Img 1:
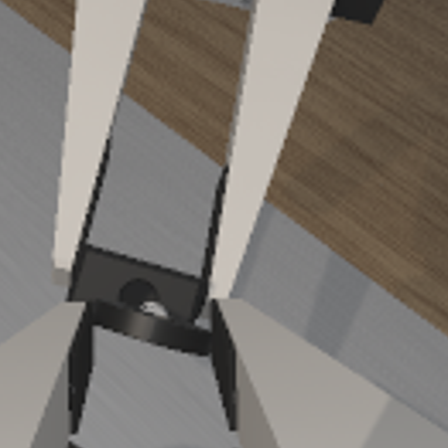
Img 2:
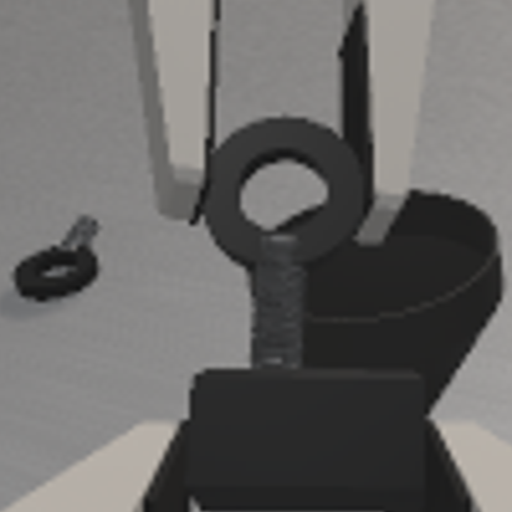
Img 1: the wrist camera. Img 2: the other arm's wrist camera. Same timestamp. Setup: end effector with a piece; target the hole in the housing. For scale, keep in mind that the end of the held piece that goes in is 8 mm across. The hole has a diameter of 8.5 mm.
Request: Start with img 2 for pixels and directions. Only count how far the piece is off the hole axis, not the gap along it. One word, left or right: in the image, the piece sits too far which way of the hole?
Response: left
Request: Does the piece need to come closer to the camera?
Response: Yes.
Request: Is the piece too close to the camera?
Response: No.
